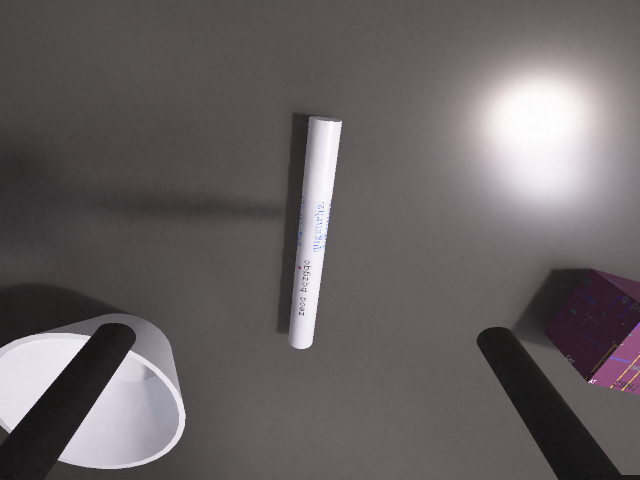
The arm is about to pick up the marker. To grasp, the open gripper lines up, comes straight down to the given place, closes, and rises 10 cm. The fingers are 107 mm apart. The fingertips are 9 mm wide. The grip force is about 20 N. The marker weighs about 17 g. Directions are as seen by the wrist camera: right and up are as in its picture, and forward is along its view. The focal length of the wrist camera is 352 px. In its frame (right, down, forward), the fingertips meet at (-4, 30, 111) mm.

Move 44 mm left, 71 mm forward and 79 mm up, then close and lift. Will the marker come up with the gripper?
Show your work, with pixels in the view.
Open fingertips: (123, 143) and (331, 148)
Their height above the table: 3 mm
Way in: a finger hits the marker at (332, 152).
Answer: No

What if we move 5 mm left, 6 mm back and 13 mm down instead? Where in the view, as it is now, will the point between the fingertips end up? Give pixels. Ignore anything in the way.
(290, 384)

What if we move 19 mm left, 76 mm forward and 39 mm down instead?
(277, 370)
